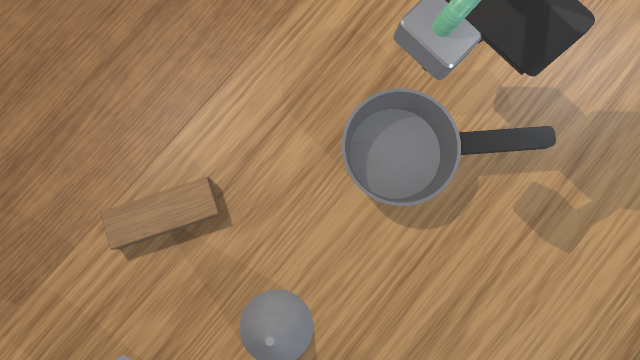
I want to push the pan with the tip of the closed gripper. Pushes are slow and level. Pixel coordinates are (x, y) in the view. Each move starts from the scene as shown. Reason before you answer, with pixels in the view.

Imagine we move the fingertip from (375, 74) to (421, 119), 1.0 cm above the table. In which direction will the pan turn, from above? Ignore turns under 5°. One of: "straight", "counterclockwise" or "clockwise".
Center of mass: (404, 150)
Looking along the push, its line passes 4.1 cm left of the center of mass.
Pushing on the left turns it clockwise.
Answer: clockwise

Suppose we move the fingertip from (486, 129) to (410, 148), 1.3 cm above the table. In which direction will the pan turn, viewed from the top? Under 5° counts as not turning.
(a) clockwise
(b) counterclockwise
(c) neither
Center of mass: (404, 150)
Looking along the push, its line passes 0.1 cm right of the center of mass.
That leaves almost no lever to turn it.
Answer: c
